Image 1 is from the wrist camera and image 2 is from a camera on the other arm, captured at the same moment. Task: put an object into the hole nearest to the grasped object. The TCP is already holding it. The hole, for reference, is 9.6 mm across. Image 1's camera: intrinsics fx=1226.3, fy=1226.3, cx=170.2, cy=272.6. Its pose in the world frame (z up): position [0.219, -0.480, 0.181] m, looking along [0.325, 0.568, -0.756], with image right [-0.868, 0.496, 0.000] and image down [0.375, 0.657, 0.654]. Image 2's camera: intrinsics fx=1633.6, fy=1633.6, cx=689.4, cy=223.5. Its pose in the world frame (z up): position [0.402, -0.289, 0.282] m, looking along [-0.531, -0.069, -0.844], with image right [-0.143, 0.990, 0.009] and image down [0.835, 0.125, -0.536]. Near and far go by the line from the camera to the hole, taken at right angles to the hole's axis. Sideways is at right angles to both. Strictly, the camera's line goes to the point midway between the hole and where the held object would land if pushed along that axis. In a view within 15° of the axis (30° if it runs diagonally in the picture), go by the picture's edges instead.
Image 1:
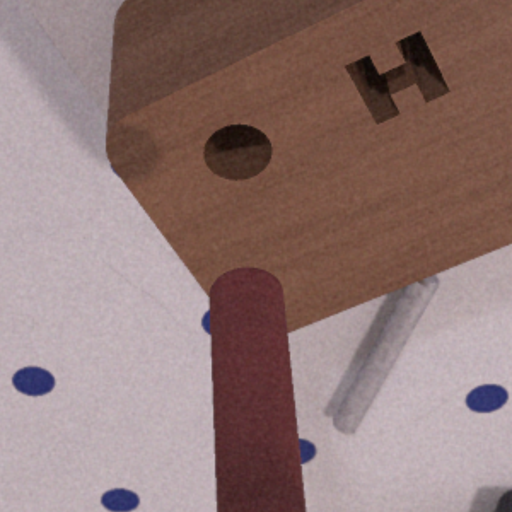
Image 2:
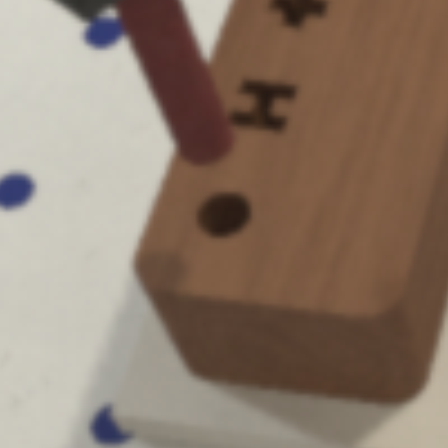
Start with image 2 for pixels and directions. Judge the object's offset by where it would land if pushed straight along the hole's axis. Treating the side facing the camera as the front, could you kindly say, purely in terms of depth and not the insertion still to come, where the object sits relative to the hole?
In front of it
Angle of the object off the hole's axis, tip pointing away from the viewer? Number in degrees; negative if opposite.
0
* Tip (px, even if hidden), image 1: (245, 289)
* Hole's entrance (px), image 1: (237, 152)
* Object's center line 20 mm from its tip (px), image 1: (254, 406)
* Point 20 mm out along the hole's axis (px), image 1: (244, 244)
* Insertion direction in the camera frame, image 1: [0.00, -0.65, 0.76]
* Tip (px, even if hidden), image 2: (207, 145)
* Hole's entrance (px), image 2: (224, 214)
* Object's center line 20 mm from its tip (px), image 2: (175, 69)
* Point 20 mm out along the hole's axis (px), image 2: (195, 148)
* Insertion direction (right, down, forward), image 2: [-0.01, 0.54, 0.84]
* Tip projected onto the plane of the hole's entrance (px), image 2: (240, 225)
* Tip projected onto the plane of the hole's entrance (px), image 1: (237, 175)
